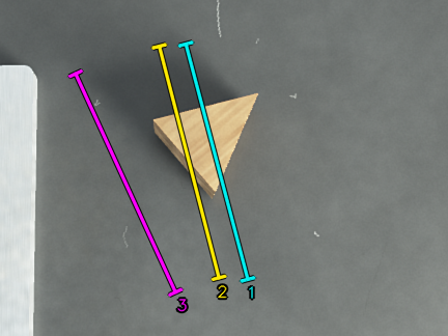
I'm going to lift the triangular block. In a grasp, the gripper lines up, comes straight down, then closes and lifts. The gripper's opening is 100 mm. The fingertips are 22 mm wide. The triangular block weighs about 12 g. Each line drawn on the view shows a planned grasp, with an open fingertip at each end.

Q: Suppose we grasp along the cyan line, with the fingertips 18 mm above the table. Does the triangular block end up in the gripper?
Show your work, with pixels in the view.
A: Open fingertips: (185, 44) and (247, 279)
Way in: clear.
The fingers overlap it by 9 mm from their tips.
Width at the pads: 34 mm
Once gripped, the pads press on it head-on.
Weight: about 12 g
Center of mass: (207, 140), 3 mm horizontally from the middle of where it's gripped
The pads can hold that.
Answer: Yes
